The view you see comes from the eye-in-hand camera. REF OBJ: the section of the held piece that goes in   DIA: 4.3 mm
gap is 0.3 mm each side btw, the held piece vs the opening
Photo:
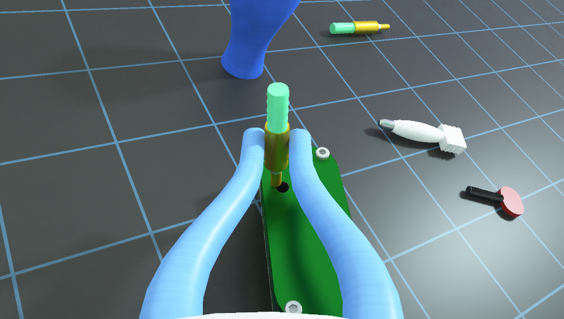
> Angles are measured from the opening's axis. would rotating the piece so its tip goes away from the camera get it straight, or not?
yes

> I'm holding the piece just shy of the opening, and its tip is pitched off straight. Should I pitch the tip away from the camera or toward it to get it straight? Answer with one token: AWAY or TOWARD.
AWAY

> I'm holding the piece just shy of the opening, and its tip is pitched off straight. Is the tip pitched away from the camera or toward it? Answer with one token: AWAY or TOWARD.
TOWARD

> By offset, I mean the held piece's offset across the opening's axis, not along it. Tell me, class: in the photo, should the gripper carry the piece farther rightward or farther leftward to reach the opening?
It should carry it farther rightward.

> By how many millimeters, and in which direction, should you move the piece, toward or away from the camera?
1.7 mm toward the camera

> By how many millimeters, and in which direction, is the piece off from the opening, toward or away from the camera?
1.7 mm away from the camera

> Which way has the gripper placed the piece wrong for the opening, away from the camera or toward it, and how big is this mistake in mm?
Away from the camera, 1.7 mm.
